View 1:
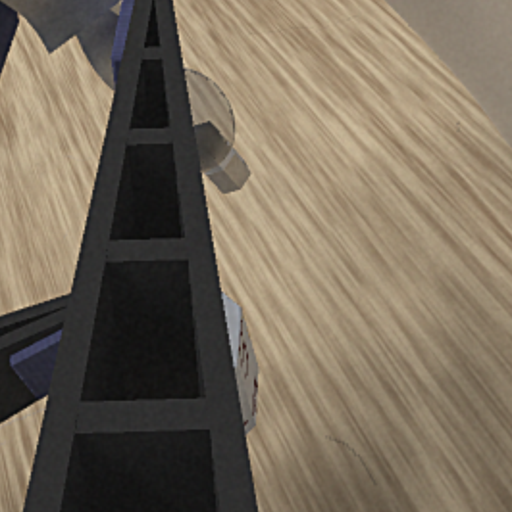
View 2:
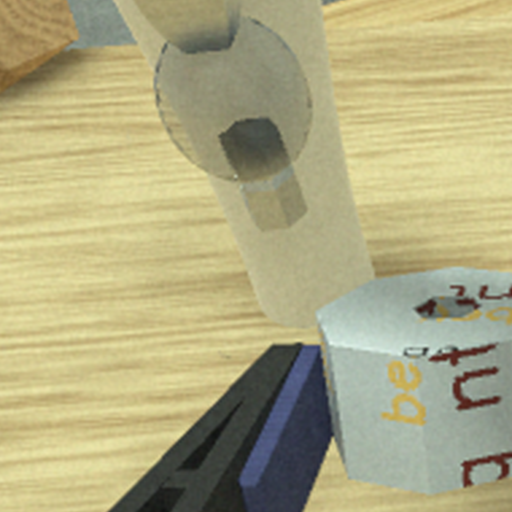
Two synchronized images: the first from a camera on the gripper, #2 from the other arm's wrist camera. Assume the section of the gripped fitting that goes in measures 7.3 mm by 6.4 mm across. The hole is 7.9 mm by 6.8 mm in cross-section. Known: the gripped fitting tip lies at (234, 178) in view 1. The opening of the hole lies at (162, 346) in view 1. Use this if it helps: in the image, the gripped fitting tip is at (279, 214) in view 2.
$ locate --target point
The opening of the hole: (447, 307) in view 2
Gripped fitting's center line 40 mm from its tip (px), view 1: (104, 30)

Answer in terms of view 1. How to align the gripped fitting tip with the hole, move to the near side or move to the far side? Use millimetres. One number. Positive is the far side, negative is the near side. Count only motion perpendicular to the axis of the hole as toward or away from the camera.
-25
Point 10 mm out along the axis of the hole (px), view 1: (147, 305)

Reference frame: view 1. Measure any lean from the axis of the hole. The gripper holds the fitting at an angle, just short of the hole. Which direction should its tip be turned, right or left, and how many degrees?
Left, 20 degrees
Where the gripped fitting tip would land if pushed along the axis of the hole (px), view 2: (285, 251)
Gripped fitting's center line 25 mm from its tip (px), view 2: (211, 37)
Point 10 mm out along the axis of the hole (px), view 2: (438, 220)
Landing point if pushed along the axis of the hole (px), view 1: (239, 196)

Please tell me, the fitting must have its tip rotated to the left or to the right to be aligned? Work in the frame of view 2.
To the left.

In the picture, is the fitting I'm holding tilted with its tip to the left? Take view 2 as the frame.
No
